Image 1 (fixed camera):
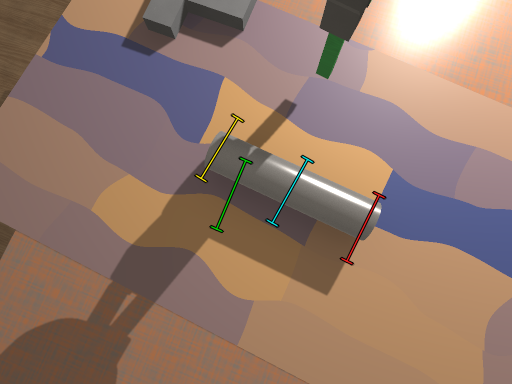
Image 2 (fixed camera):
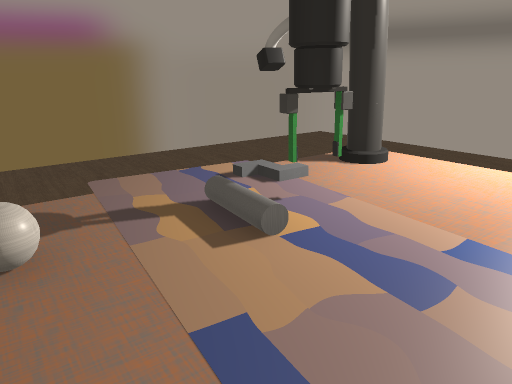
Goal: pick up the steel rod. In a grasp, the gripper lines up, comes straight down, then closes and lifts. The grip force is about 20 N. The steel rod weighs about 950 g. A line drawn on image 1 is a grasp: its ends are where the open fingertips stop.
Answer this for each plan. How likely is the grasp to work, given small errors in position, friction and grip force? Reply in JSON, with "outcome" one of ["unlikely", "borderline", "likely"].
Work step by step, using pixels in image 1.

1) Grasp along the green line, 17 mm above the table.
Open fingertips: (216, 229) and (245, 160)
Way in: a finger hits the steel rod at (239, 152).
Answer: {"outcome": "unlikely"}
